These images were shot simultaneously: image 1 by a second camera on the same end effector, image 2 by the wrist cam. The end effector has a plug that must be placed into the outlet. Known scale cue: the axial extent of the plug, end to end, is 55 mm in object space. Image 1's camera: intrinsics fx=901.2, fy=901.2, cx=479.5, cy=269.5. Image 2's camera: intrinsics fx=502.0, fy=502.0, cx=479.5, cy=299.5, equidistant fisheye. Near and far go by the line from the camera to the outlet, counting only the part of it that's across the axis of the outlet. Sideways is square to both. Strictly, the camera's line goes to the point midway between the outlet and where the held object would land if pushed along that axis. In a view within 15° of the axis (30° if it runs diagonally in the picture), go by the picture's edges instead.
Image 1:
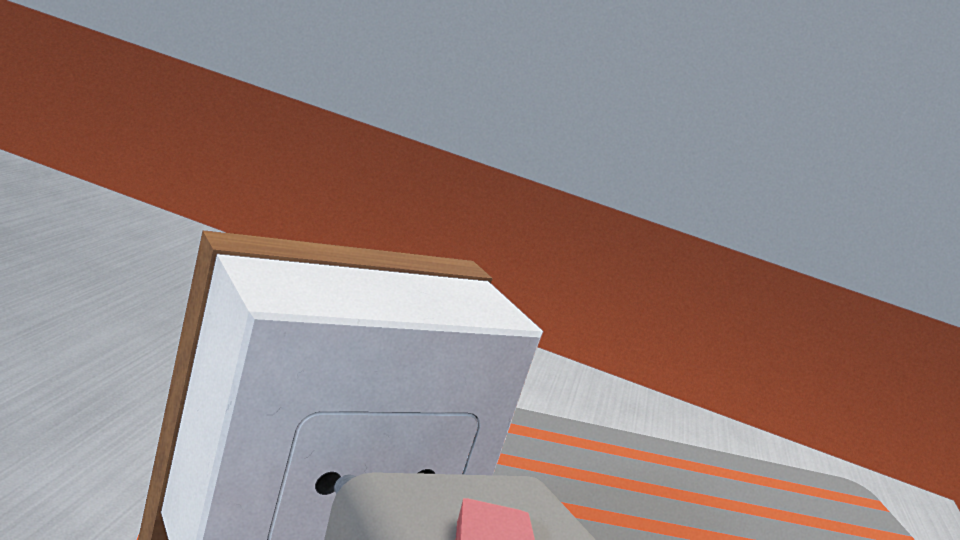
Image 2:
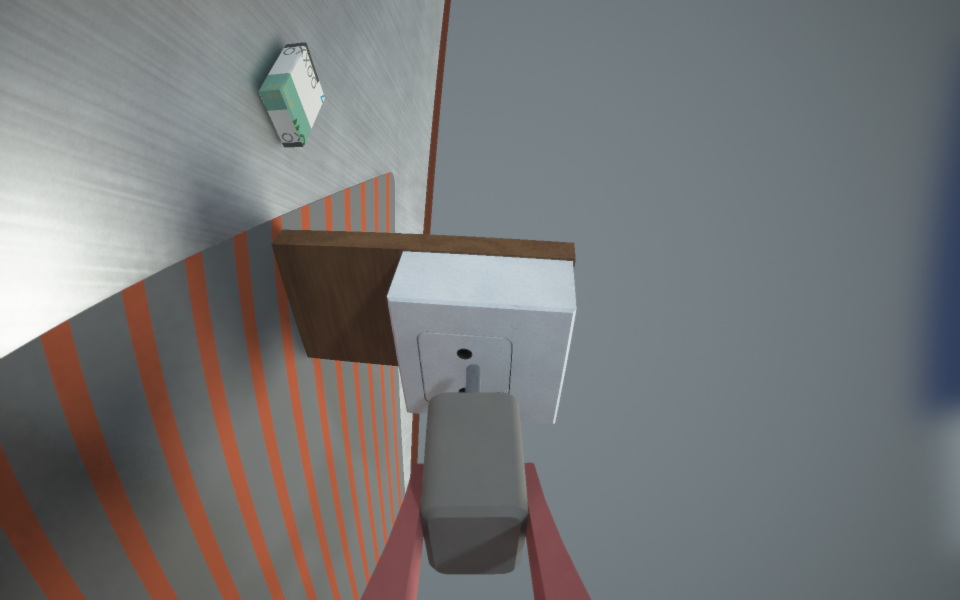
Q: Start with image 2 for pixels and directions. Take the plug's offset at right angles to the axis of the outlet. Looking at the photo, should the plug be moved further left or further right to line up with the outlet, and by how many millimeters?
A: Further left, 3 mm

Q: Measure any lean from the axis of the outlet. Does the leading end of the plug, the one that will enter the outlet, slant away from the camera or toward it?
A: away

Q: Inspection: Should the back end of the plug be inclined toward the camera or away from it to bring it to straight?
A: The back end should be inclined 6° away from the camera.

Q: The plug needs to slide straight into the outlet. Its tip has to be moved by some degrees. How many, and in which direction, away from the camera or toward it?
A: 6 degrees, toward the camera.

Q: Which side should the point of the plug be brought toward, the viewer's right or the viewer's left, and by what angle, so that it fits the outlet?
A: The viewer's right, 6°

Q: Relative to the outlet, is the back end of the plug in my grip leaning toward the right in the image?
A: Yes

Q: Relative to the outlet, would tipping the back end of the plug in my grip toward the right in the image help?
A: No
